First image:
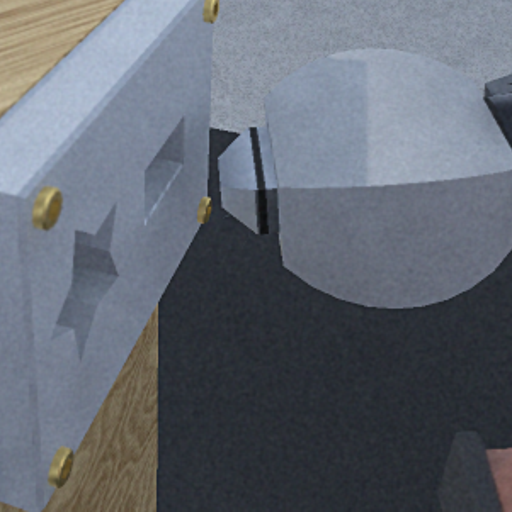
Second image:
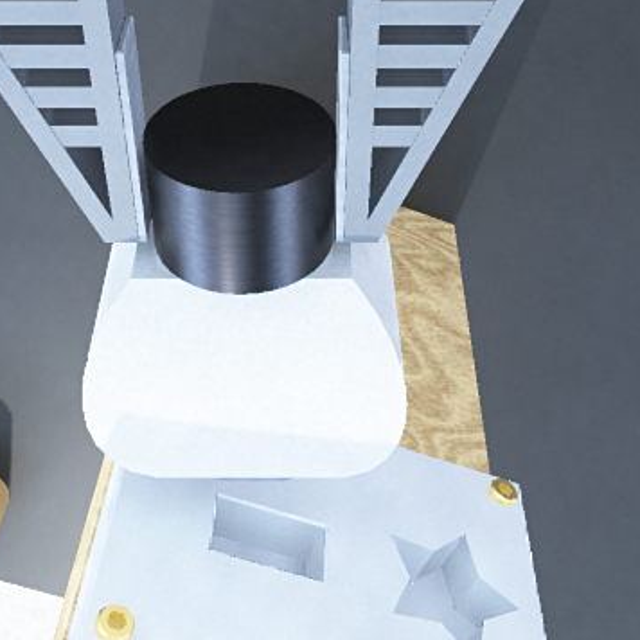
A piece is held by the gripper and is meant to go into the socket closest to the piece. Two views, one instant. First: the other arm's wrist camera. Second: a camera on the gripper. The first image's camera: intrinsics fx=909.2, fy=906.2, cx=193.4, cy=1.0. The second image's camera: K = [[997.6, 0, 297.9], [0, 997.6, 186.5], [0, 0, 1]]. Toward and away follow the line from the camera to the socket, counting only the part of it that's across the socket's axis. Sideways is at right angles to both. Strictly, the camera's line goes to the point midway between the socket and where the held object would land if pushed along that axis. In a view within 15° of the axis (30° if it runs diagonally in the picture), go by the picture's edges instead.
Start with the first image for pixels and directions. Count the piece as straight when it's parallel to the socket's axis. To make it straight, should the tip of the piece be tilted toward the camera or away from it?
The tip should be tilted 12.9° away from the camera.
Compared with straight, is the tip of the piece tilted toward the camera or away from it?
The tip is tilted 12.9° toward the camera.
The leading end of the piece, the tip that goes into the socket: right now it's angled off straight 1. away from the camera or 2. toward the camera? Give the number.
2
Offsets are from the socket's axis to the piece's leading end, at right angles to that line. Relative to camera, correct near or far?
Near
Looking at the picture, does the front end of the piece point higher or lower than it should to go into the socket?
lower
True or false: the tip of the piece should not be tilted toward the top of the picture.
False
